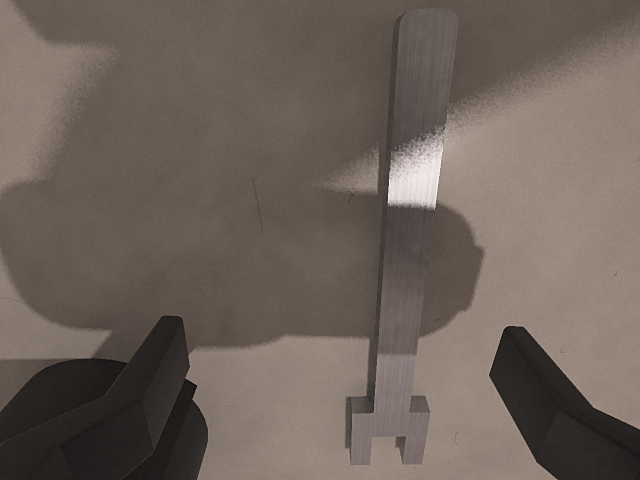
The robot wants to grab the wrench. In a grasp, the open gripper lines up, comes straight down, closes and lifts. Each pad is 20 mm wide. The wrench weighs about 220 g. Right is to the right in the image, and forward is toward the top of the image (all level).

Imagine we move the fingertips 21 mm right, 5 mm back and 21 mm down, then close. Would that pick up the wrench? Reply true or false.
false
